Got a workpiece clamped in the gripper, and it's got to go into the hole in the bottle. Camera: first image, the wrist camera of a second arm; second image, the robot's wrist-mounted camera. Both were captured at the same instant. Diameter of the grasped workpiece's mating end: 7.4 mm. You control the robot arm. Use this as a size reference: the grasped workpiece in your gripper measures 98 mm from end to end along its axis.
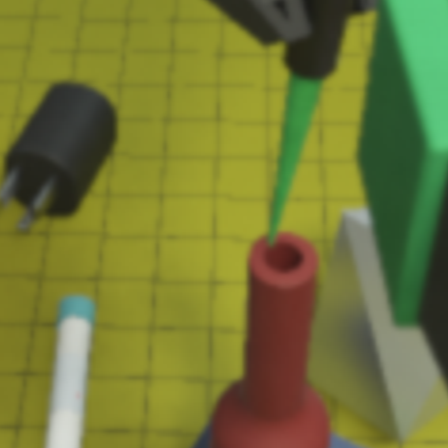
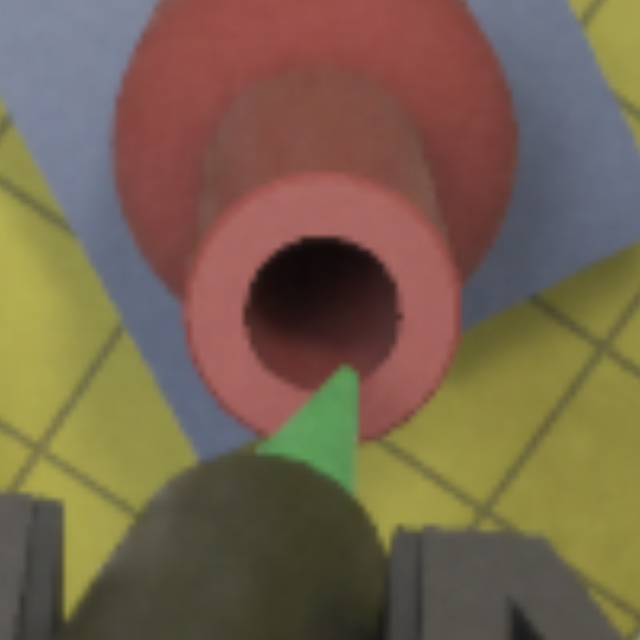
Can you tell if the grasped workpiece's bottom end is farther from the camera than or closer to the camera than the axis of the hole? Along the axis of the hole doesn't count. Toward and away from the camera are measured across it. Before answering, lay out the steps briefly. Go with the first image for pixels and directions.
Tip at (270, 241), hole at (283, 257)
Gap along the axis ≈ 2.7 mm
Pushed straight in, it lands at (270, 249)
Its miss has a component of 6.2 px farther from the camera
Scale that way ≈ 3.56 px/mm
Offset = 6.2 / 3.56 = 1.7 mm
So: Farther
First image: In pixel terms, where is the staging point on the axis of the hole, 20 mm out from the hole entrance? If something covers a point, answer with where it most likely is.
(287, 195)
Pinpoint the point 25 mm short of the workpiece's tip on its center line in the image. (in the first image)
(287, 162)
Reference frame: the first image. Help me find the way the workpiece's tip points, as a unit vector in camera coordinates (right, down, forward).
[-0.09, 0.72, 0.69]
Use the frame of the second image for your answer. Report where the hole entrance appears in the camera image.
(322, 314)
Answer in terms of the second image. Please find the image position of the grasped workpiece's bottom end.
(345, 381)
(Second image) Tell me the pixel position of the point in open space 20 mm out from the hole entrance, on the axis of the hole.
(326, 389)
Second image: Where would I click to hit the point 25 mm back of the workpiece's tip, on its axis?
(310, 461)
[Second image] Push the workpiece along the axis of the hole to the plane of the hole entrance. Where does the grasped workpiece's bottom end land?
(344, 372)
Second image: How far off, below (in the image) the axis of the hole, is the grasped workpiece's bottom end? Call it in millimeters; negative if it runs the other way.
+3.2
